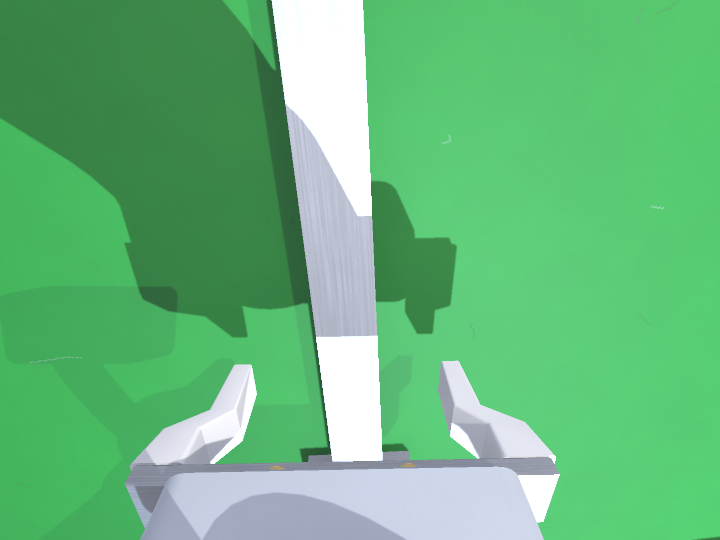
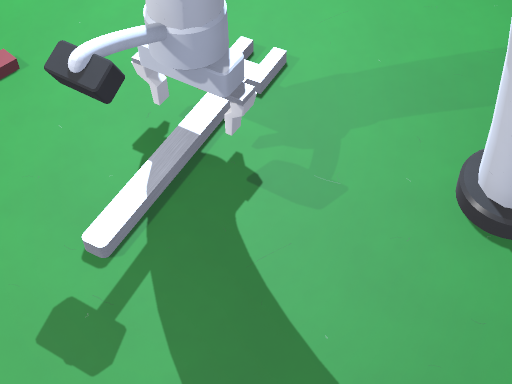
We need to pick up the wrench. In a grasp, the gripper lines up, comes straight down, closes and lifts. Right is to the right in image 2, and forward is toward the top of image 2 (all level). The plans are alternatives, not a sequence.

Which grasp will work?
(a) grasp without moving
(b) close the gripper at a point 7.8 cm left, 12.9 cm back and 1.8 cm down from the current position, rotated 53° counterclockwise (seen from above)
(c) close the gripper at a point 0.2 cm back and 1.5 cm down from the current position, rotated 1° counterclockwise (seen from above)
(c)

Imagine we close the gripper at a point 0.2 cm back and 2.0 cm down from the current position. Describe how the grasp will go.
It's held firmly, and lifts cleanly.

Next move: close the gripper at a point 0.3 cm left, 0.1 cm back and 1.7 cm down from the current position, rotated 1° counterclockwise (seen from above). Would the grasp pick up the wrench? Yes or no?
Yes

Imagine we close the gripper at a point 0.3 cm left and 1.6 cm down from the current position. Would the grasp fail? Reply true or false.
false

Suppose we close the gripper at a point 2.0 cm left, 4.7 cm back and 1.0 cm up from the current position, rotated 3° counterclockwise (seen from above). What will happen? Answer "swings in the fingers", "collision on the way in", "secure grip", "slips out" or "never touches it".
never touches it

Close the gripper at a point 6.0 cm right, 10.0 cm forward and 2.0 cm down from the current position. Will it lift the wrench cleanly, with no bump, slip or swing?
No

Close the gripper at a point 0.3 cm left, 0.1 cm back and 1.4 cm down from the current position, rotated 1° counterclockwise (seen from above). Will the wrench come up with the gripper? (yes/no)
yes

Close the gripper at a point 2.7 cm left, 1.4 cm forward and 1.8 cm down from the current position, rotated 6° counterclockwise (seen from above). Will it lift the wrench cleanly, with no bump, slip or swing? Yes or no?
No

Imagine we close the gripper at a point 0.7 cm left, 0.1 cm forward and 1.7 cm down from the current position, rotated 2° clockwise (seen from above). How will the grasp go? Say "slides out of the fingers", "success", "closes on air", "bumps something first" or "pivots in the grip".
success
